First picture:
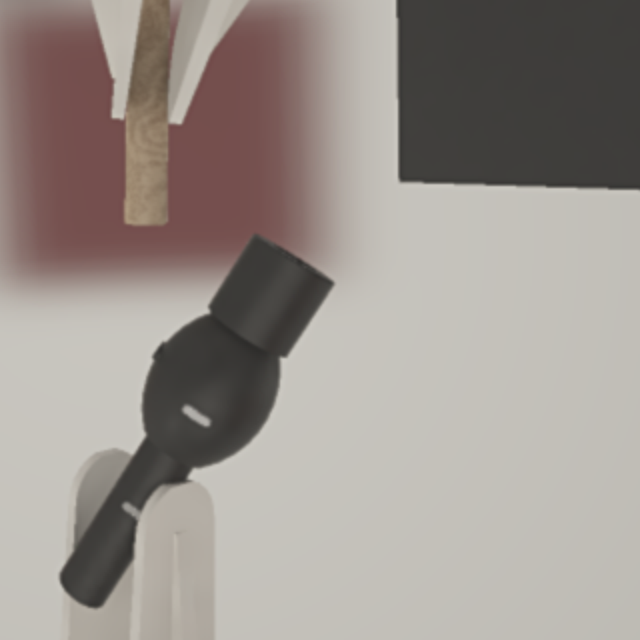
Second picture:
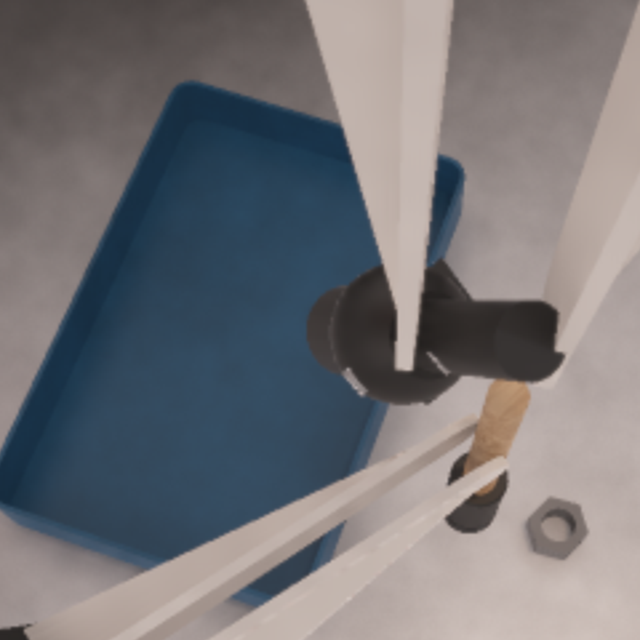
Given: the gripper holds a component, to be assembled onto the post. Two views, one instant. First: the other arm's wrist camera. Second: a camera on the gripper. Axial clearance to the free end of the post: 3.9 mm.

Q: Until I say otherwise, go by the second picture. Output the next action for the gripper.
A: Swing the component's back end 22° left and 21° away from the camera, pivoting on its leading end. Move the component 29 mm right and 6 mm toward the camera. Then guide it straight on.
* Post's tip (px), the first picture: (145, 223)
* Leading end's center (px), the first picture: (294, 257)
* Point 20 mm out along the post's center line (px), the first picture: (144, 329)
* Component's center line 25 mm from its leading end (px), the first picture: (213, 382)
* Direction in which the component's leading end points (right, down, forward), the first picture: [0.51, -0.85, -0.15]
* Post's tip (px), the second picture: (508, 396)
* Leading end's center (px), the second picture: (348, 331)
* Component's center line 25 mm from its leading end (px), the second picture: (399, 333)
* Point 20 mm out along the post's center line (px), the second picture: (524, 352)
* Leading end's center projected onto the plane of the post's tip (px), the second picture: (349, 339)
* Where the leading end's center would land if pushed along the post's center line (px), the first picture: (295, 233)
